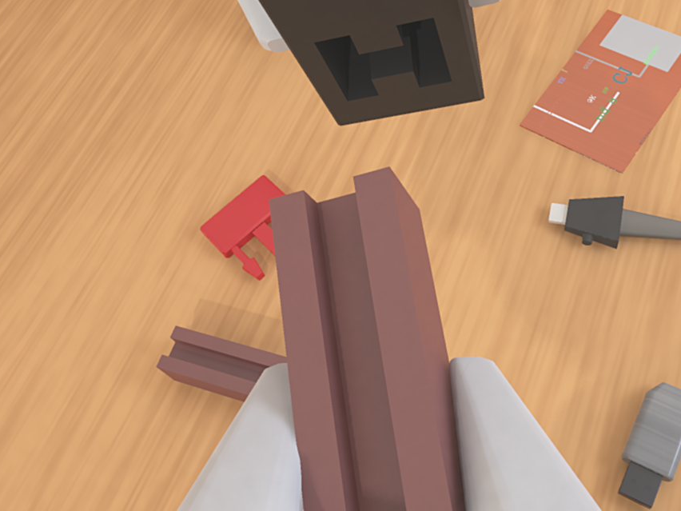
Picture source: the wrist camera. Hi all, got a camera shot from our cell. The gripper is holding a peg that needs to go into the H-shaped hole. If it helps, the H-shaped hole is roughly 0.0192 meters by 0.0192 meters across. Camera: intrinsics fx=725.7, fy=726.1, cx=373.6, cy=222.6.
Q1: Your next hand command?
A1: Tilt the peg's tail end 5° to the left, pivoting on its tip. Roll it 3° clockwise, as seen from its tail end. Move the peg 7.8 mm to the right and 1.9 mm toward the viewer. Then guide it straight in.
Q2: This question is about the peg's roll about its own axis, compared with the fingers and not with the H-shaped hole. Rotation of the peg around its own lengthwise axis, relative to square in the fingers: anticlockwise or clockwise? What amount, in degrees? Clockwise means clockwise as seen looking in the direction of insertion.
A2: anticlockwise, 16°
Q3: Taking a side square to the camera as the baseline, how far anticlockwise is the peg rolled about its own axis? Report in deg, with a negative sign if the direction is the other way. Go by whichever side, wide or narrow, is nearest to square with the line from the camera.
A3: 15
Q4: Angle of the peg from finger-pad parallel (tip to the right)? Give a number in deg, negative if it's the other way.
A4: -7
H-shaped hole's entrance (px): (386,63)
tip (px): (348,204)
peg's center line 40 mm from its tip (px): (389,468)
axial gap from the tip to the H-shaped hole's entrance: 24.2 mm
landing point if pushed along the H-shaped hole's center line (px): (340,72)
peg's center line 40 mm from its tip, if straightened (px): (364,471)
